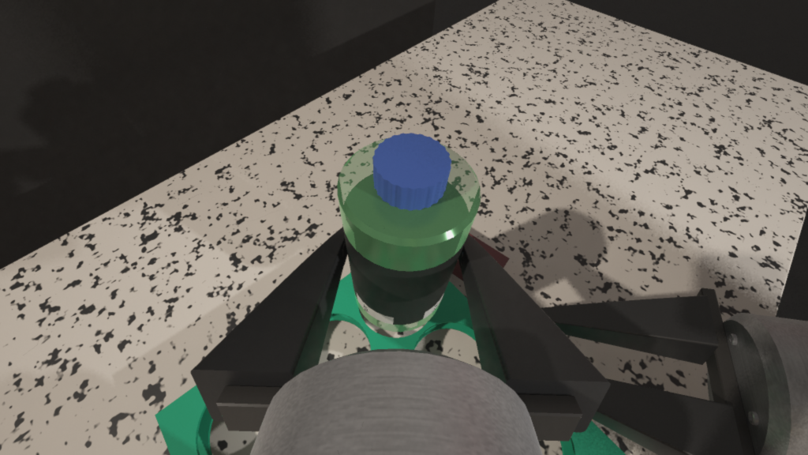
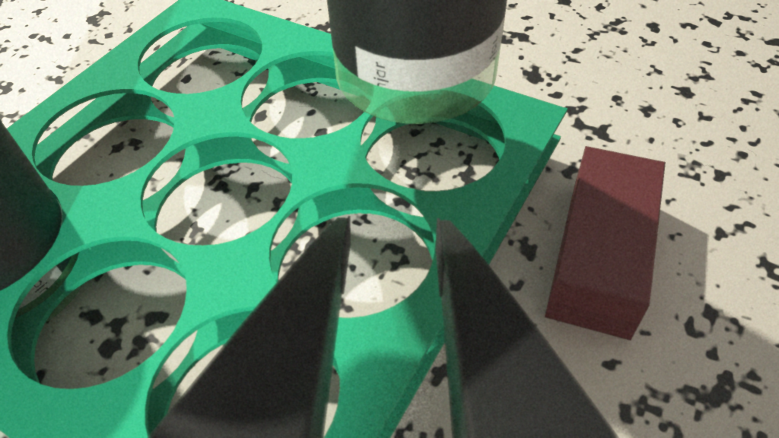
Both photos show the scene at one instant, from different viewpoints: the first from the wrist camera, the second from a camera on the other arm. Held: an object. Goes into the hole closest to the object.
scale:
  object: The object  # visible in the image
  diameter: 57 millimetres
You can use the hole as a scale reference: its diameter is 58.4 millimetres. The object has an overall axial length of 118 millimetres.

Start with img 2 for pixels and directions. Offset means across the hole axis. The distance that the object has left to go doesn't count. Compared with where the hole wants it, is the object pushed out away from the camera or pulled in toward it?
Pulled in

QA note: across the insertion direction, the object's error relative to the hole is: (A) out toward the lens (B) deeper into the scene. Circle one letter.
A

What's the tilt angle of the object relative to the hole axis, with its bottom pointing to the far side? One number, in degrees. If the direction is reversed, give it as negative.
1

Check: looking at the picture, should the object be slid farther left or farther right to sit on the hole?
Farther right

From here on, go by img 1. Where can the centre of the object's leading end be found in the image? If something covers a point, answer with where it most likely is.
(398, 289)

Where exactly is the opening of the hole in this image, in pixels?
(396, 298)

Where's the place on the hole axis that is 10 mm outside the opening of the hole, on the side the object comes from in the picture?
(396, 293)

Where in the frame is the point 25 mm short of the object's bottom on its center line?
(400, 272)

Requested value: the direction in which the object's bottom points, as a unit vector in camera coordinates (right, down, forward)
[-0.05, 0.56, 0.83]

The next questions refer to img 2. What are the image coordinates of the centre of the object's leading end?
(415, 71)

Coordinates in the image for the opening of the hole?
(432, 136)

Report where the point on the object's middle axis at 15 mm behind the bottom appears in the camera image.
(416, 36)

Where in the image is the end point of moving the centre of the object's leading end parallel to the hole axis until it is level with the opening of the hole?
(417, 143)

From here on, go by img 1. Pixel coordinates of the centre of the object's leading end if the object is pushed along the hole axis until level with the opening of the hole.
(397, 307)
